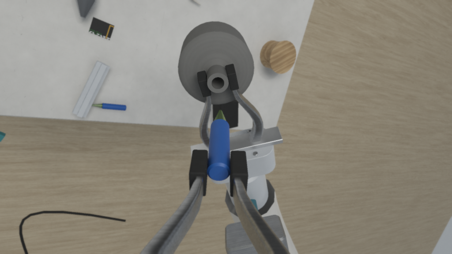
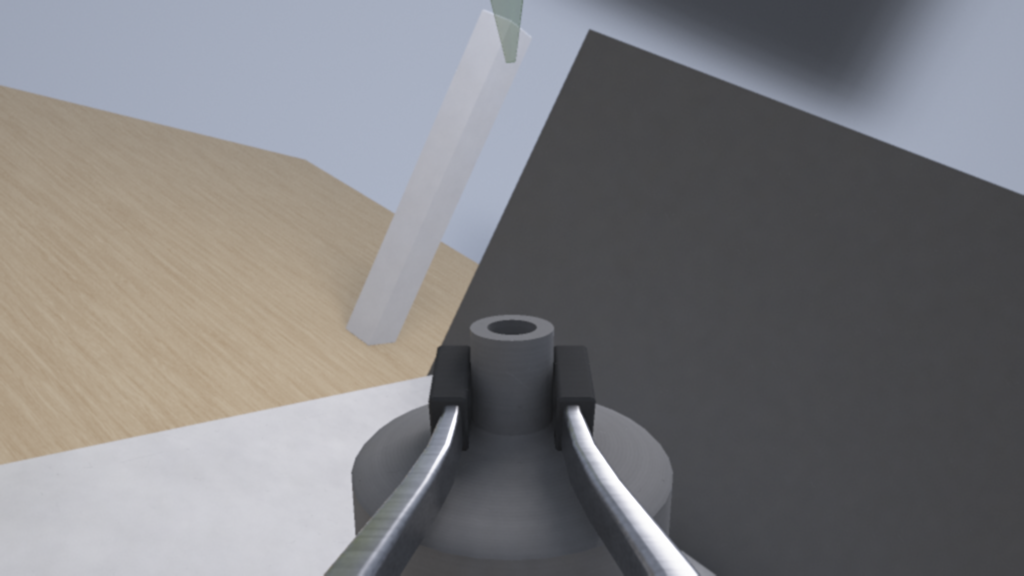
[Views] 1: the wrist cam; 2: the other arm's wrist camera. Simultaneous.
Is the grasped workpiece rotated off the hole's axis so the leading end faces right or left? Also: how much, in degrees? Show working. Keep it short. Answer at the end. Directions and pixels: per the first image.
Leading end at (220, 111)
50 mm back along its center line: (218, 163)
If it were straight, that would be at (226, 163)
The difference has a component of 7.3 px left
At about 2.23 px/mm, that's 7.3 / 2.23 = 3.3 mm
Its back end leans asin(3.3 / 50) = 4° that way, so its leading end points right
Answer: right, 4 degrees

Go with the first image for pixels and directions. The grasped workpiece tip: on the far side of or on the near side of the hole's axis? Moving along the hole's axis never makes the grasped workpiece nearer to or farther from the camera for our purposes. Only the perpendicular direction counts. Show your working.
The first image: leading end at (220, 111), hole at (217, 83)
The second image: leading end at (510, 62), hole at (511, 327)
Let g be the gap along the axis, d the offset away from the first image's camera, and s the offset to the right in the first image
s ≈ -0.5 mm
In the first image it looks 16.5 mm out along the axis: 0.38 g + 0.92 d = 16.5
In the second image it looks 46.1 mm out along the axis: 0.95 g - 0.3 d - 0.04 s = 46.1
Solving: g = 47.9 mm, d = -1.9 mm
Answer: near side
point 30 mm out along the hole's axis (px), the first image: (220, 100)
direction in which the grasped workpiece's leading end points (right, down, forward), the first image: [0.00, -0.51, 0.86]
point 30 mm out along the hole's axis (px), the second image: (511, 166)
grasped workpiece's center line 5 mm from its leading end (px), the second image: (508, 31)
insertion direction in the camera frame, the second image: [0.00, 0.97, 0.25]
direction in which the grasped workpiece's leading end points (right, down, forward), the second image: [0.06, 0.97, 0.23]
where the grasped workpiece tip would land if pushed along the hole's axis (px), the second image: (510, 323)
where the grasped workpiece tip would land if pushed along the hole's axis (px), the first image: (217, 80)
